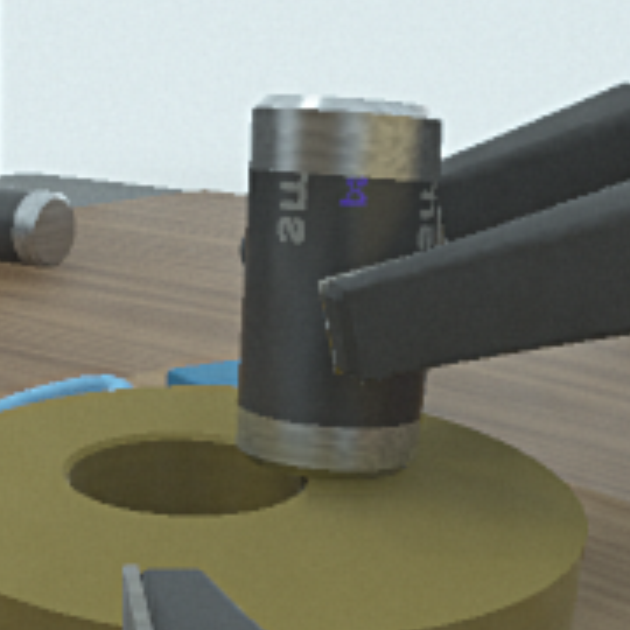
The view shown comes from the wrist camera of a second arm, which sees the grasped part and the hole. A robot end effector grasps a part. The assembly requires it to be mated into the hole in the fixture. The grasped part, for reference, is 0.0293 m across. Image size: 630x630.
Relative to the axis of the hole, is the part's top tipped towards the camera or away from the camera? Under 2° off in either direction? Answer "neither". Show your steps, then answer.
If it were straight, the part would be seen about 71° from end-on
It's seen about 76° from end-on
Its top leans 76 - 71 = 5° away from the camera, so its lower end points towards the camera
So: away

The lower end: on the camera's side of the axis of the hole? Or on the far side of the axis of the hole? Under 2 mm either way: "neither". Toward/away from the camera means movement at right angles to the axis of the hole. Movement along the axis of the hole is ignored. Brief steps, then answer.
Lower end at (325, 459), hole at (185, 470)
Gap along the axis ≈ 1.3 mm
Pushed straight in, it lands at (324, 466)
Its miss has a component of 11.5 px away from the camera
Scale that way ≈ 2.12 px/mm
Offset = 11.5 / 2.12 = 5.4 mm
So: far side

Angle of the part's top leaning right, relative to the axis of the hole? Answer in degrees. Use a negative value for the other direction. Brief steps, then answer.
Lower end at (325, 459)
50 mm back along its center line: (346, 142)
If it were straight, that would be at (344, 143)
The difference has a component of 3.2 px right
At about 6.61 px/mm, that's 3.2 / 6.61 = 0.5 mm
Its top leans asin(0.5 / 50) = 1° that way, so its lower end points left
So: 1

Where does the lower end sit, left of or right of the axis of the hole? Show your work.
Lower end at (325, 459), hole at (185, 470)
Gap along the axis ≈ 1.3 mm
Pushed straight in, it lands at (324, 466)
Its miss has a component of 139.5 px right
Scale that way ≈ 6.33 px/mm
Offset = 139.5 / 6.33 = 22.0 mm
So: right

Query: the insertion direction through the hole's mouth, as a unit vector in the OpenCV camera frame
[-0.02, 0.92, 0.39]

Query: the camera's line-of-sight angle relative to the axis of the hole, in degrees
70°

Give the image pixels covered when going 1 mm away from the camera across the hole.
2.2

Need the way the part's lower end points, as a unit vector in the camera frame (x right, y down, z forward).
[-0.04, 0.95, 0.31]
